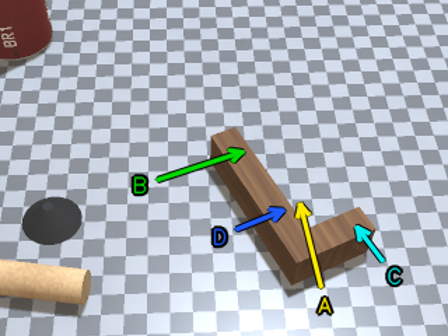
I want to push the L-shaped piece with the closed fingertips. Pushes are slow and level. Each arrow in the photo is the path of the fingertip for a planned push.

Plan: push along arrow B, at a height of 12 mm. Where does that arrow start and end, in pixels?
From (158, 179) to (242, 152)

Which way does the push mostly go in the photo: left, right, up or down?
right

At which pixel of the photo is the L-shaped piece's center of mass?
(280, 211)

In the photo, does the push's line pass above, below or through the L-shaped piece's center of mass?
Above it

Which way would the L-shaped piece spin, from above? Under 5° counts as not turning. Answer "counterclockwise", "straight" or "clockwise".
clockwise
